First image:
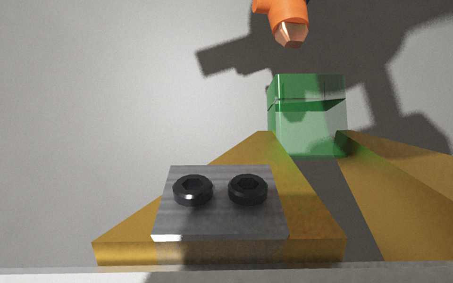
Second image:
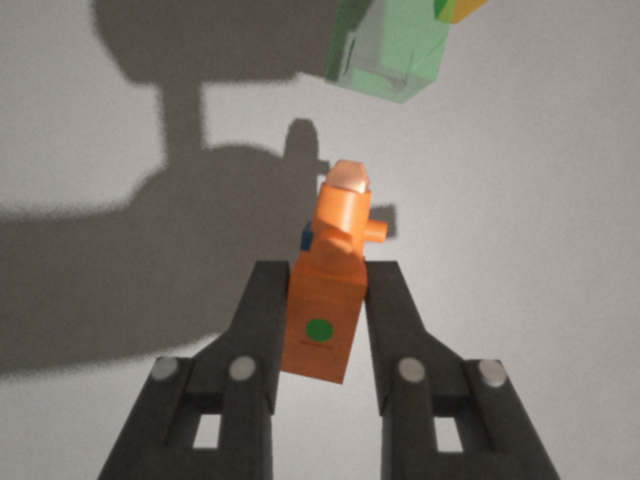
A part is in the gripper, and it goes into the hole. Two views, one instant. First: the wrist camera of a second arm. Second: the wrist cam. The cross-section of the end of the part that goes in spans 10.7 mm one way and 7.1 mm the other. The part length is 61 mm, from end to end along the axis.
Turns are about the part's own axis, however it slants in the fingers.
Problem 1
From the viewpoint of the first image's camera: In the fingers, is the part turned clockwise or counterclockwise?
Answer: Clockwise
